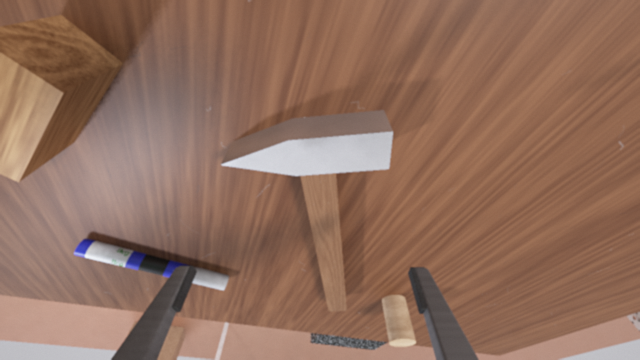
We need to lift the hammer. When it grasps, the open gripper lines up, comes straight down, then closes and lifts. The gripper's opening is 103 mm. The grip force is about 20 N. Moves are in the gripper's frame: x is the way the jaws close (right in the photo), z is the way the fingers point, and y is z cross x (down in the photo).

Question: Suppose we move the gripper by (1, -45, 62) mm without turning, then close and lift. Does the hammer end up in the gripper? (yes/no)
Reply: no
